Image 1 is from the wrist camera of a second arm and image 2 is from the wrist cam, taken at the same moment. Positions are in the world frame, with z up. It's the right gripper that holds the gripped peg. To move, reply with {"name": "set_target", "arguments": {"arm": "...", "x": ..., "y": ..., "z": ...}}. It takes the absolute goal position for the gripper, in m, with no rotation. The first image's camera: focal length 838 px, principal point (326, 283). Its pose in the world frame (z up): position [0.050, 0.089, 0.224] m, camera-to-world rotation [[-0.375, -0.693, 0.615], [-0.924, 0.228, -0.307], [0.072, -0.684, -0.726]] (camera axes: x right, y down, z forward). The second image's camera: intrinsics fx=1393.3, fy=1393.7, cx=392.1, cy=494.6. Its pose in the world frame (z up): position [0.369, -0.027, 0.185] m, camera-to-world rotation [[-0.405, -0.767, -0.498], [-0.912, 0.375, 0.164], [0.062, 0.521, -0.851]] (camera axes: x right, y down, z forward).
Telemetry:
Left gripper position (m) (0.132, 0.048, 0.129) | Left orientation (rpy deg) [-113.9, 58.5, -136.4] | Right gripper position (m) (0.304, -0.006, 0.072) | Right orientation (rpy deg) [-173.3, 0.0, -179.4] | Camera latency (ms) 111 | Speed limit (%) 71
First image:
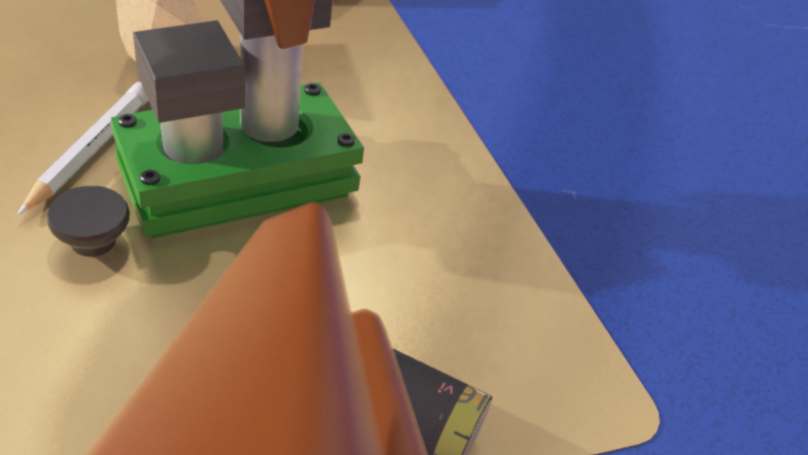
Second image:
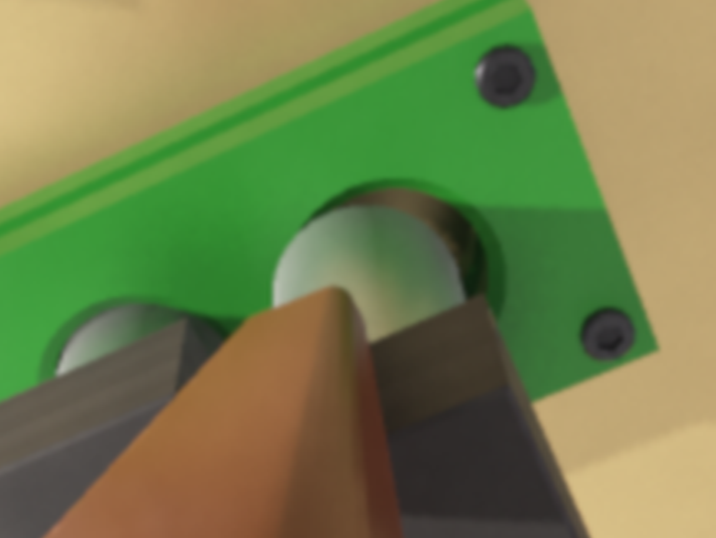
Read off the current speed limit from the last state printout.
71%

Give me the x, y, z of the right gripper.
(0.304, -0.006, 0.072)

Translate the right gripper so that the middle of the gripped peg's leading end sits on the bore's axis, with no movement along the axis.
{"name": "set_target", "arguments": {"arm": "right", "x": 0.303, "y": -0.009, "z": 0.072}}

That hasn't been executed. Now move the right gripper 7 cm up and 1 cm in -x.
{"name": "set_target", "arguments": {"arm": "right", "x": 0.294, "y": -0.006, "z": 0.142}}
